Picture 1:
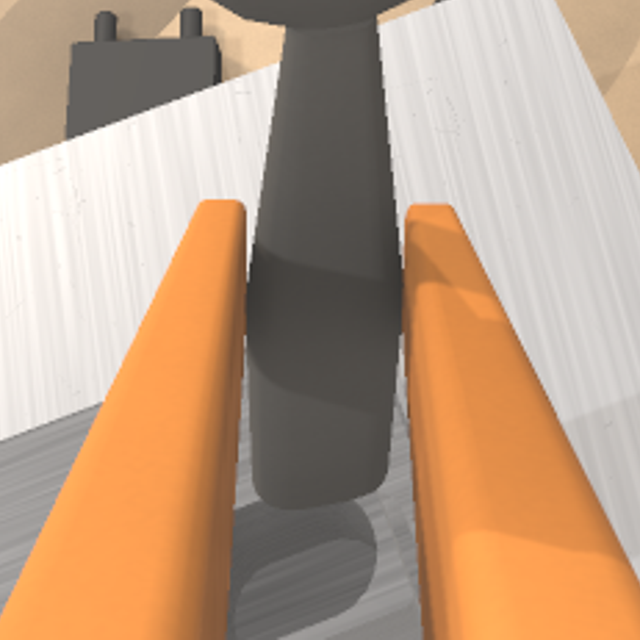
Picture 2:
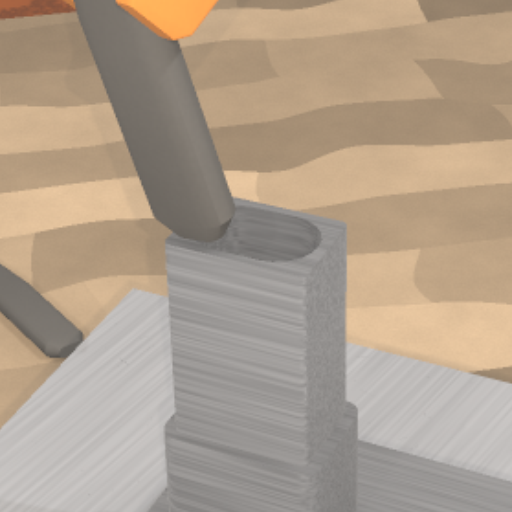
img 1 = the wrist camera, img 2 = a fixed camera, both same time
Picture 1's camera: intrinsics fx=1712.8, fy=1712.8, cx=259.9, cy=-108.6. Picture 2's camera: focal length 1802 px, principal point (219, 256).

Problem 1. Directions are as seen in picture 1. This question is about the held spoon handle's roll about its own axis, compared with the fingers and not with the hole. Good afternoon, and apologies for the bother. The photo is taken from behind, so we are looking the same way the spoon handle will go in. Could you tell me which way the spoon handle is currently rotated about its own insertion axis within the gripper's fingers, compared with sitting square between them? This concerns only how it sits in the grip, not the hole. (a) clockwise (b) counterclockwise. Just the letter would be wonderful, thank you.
b
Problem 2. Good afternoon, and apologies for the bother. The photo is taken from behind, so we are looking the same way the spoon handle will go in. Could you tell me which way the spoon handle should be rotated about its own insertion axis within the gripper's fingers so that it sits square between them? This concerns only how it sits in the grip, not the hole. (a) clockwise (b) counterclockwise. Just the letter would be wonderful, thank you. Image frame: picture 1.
a
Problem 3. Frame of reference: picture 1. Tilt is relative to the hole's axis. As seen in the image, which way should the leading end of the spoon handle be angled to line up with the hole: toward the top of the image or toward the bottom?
top
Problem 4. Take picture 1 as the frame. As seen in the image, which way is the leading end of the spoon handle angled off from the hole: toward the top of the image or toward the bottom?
bottom
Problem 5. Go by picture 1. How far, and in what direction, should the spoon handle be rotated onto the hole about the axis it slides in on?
8 degrees counterclockwise
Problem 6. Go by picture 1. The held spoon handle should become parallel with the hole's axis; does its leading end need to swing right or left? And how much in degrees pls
7° right
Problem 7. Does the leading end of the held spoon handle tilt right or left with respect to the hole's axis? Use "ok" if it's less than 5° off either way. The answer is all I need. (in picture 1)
left
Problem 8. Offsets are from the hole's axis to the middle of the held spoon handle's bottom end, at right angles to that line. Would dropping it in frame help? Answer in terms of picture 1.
Yes
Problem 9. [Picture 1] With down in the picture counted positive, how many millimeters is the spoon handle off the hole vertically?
-7 mm
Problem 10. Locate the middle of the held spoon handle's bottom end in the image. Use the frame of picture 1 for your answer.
(319, 486)
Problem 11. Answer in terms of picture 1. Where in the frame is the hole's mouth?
(280, 563)
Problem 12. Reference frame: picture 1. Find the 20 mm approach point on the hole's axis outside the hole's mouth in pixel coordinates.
(252, 530)
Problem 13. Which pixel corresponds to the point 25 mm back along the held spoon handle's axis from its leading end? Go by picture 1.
(322, 373)
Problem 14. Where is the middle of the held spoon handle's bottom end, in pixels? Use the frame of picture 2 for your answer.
(201, 231)
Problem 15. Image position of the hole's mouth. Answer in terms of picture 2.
(256, 233)
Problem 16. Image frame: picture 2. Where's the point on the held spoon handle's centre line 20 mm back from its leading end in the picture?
(162, 124)
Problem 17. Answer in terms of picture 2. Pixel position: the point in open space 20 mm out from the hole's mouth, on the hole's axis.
(252, 117)
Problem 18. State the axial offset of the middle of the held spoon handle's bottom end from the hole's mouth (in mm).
2
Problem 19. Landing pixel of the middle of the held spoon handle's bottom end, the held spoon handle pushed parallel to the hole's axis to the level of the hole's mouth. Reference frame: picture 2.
(201, 241)
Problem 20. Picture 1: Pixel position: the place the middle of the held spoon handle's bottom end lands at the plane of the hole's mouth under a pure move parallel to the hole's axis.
(321, 489)
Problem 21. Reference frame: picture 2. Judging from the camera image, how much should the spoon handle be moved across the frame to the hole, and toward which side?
8 mm toward the right
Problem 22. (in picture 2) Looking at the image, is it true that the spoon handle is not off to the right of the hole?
Yes
